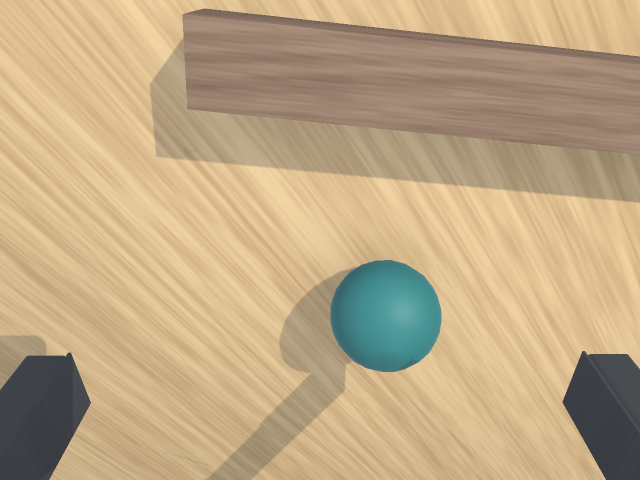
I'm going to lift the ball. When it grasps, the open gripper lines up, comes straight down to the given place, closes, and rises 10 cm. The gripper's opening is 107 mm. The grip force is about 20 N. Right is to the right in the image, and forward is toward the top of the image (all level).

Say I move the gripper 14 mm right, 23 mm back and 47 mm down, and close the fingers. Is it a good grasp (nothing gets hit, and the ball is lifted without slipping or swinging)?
Yes

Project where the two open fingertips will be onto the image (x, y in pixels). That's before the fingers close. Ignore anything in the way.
[206, 319] and [526, 318]

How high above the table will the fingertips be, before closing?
22 mm
